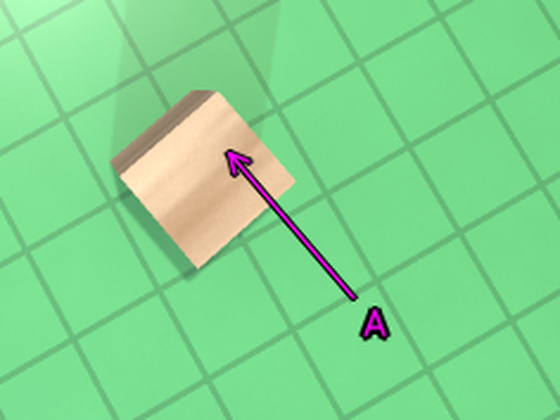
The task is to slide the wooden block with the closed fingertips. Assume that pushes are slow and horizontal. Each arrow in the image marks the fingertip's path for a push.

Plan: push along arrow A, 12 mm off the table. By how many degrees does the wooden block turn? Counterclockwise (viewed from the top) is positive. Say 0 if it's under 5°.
42
